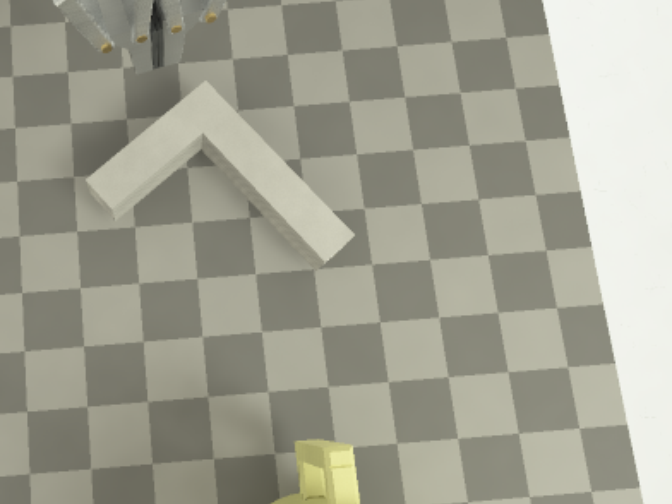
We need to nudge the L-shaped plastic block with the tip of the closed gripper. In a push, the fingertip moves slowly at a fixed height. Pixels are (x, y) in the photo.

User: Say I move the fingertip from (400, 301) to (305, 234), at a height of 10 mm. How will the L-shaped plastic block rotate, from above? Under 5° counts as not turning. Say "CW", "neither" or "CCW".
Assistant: neither
